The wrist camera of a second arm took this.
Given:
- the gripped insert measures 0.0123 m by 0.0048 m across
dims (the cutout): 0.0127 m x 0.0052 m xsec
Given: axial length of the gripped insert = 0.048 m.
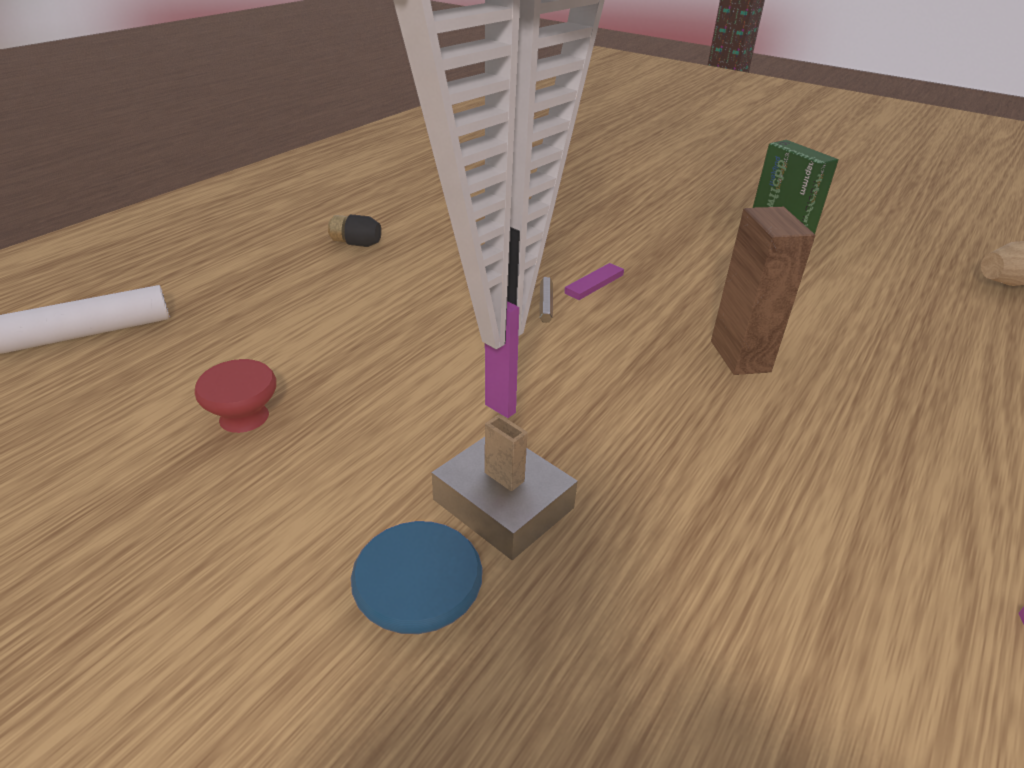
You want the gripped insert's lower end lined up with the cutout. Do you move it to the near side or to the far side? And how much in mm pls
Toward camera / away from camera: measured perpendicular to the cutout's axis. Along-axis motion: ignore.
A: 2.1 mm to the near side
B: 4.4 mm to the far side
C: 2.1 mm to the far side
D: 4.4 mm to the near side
A
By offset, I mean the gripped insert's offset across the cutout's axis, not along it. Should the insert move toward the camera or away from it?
toward
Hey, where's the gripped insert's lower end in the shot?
[500, 408]
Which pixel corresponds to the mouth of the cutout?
[506, 428]
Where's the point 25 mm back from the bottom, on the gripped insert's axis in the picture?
[501, 356]
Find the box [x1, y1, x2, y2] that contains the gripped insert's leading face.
[484, 399, 516, 418]
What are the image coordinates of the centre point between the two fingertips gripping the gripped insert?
[502, 337]
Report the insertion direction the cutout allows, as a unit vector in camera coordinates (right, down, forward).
[-0.03, 0.79, 0.61]
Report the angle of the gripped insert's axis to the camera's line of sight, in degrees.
50.9 deg
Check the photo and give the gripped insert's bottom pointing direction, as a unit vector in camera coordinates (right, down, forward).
[-0.02, 0.80, 0.60]
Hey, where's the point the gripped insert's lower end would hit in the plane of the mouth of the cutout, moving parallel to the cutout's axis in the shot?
[499, 424]
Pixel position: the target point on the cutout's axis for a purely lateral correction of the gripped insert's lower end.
[506, 412]
